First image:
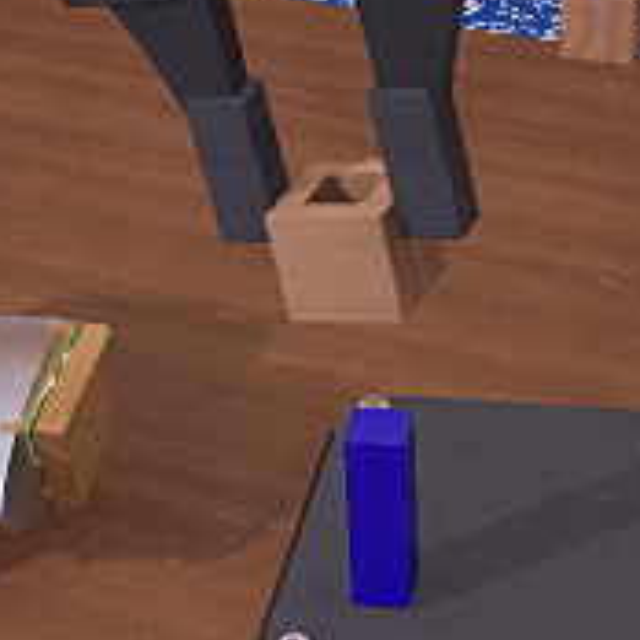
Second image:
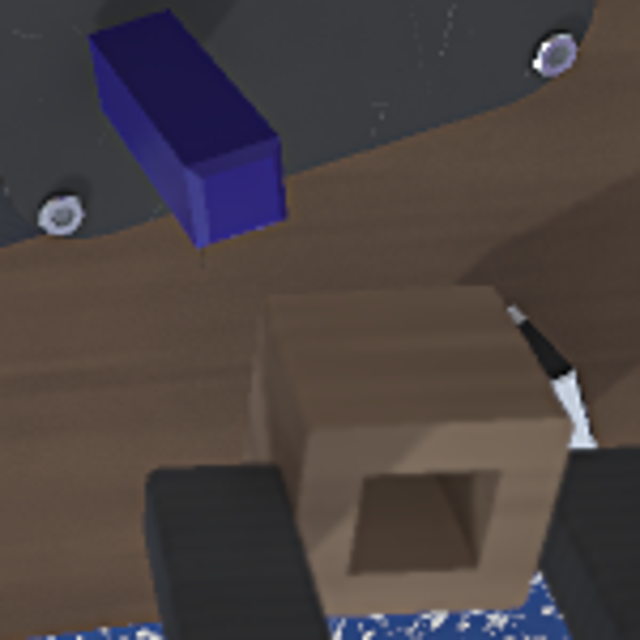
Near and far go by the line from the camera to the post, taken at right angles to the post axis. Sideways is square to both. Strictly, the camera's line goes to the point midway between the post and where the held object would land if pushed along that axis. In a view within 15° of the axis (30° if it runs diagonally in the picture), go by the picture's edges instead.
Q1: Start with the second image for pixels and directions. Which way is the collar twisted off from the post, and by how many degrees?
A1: Clockwise, 11.3°
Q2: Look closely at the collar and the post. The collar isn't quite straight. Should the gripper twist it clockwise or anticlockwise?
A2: anticlockwise
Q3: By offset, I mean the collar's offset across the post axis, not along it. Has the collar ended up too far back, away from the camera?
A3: Yes
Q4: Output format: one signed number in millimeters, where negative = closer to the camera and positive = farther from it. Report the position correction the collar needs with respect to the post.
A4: -3.6
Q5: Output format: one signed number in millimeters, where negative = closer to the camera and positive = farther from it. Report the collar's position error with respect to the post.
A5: 3.6
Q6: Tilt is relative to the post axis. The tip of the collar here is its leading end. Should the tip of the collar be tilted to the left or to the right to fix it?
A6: The tip should be tilted to the left.
